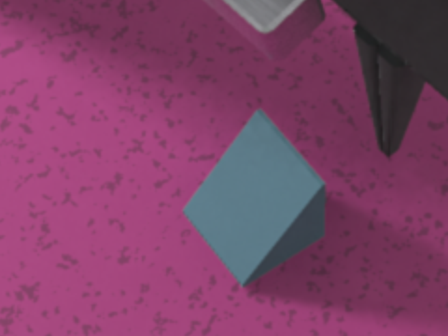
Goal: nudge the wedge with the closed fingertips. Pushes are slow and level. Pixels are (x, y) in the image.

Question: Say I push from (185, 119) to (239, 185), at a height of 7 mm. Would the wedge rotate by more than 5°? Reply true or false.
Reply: false
